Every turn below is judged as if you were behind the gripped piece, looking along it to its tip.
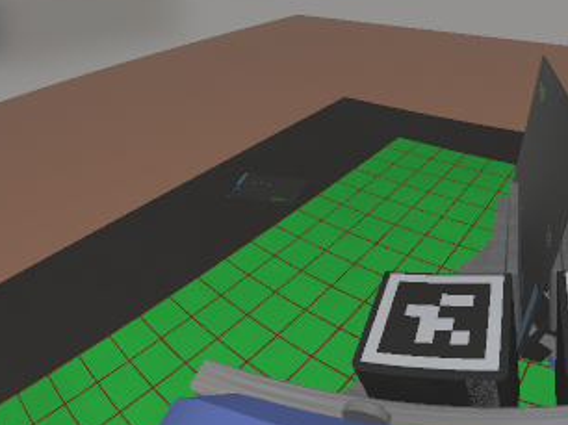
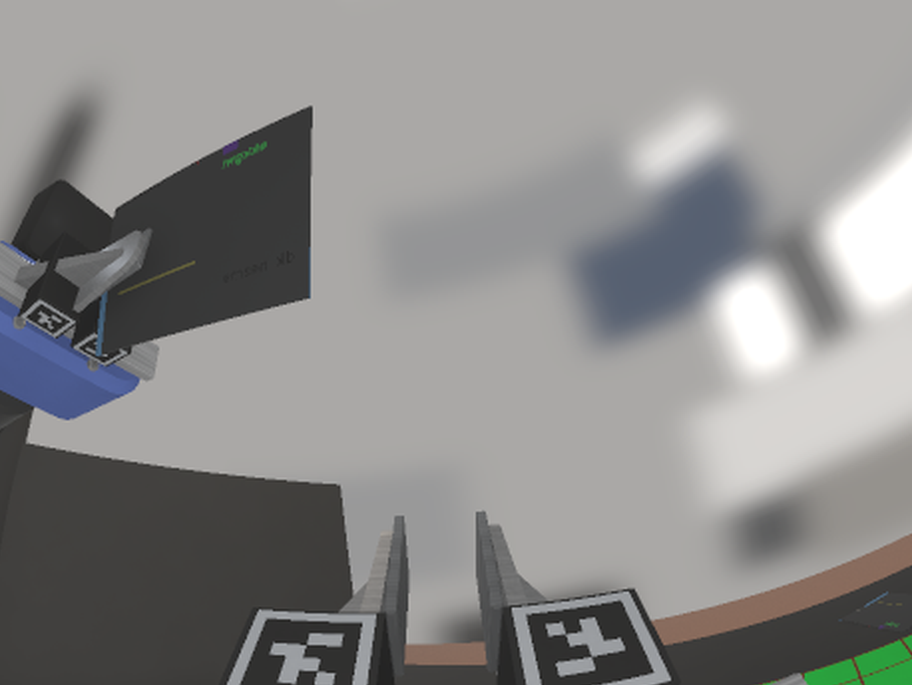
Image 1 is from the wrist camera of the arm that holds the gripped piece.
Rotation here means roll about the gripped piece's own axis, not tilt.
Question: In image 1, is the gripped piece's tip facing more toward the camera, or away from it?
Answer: Away

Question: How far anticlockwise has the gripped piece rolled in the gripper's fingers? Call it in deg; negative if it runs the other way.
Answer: -16
